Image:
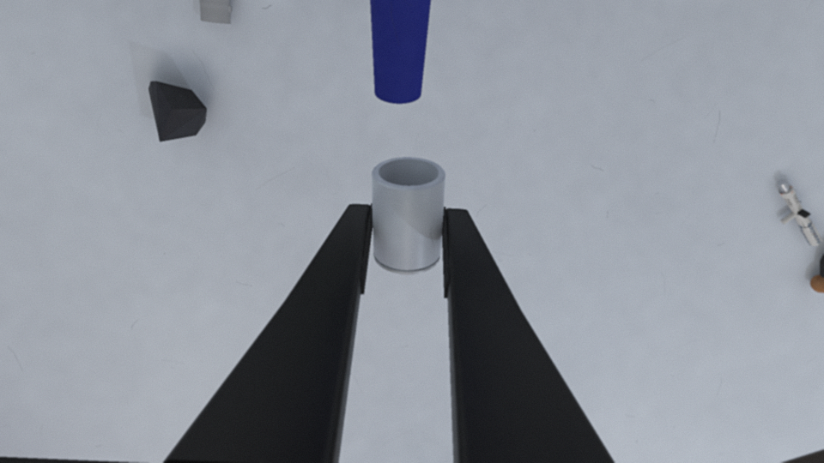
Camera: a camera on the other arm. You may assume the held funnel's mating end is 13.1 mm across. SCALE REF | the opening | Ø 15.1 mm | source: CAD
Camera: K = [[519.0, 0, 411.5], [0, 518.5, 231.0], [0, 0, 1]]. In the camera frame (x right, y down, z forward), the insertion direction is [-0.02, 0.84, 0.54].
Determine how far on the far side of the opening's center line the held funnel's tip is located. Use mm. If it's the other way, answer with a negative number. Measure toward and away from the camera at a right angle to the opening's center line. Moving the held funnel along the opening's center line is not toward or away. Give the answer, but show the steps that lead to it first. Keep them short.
Tip at [397, 92], opening at [408, 171]
Gap along the axis ≈ 21.1 mm
Pushed straight in, it lands at [397, 178]
Its miss has a component of 6.5 px to the near side
Scale that way ≈ 1.81 px/mm
Offset = 6.5 / 1.81 = 3.6 mm
So: -3.6

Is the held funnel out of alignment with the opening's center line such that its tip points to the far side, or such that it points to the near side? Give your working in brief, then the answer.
If it were straight, the held funnel would be seen about 72° from end-on
It's seen about 64° from end-on
Its rear end leans 72 - 64 = 8° to the near side, so its tip points to the far side
So: far side

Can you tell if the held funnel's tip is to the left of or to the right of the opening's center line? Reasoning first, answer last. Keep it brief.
Tip at [397, 92], opening at [408, 171]
Gap along the axis ≈ 21.1 mm
Pushed straight in, it lands at [397, 178]
Its miss has a component of 11.2 px left
Scale that way ≈ 4.05 px/mm
Offset = 11.2 / 4.05 = 2.8 mm
So: left

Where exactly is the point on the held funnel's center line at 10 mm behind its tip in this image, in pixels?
[399, 48]

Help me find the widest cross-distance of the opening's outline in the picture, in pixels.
60

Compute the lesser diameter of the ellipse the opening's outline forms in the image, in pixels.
27

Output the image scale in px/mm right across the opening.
4.0

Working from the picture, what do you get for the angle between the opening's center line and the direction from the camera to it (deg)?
64

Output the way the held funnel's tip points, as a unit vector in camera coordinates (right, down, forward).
[-0.04, 0.75, 0.66]

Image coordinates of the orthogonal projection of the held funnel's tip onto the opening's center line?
[410, 88]
